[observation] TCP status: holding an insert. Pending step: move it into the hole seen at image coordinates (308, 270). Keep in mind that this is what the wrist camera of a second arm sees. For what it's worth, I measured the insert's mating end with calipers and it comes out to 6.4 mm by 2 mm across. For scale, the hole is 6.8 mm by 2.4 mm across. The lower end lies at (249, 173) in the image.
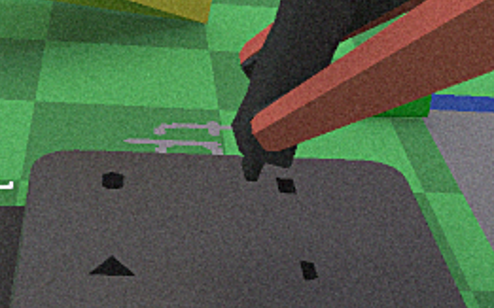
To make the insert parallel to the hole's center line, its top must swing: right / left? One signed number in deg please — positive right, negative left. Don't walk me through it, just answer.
-16
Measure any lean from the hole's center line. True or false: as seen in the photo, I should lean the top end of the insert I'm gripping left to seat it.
True
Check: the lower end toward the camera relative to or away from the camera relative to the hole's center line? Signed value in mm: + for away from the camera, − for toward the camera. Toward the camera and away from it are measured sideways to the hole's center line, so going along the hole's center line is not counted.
-2.0
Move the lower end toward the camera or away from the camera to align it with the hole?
away
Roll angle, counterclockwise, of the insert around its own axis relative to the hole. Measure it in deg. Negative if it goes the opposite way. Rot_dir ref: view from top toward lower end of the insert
2
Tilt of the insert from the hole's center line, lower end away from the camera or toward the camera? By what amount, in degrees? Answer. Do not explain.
3 degrees toward
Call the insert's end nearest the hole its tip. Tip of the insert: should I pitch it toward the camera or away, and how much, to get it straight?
Away, 3°
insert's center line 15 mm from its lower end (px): (283, 87)
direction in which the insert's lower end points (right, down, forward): [-0.40, 0.84, 0.37]
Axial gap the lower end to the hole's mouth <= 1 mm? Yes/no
no
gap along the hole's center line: 17.5 mm
